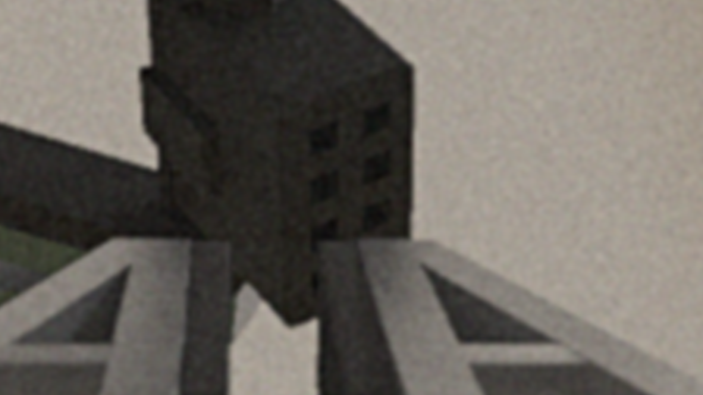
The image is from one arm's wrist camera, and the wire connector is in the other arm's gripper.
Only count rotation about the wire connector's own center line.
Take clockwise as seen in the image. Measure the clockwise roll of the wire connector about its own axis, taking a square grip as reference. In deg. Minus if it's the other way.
-8
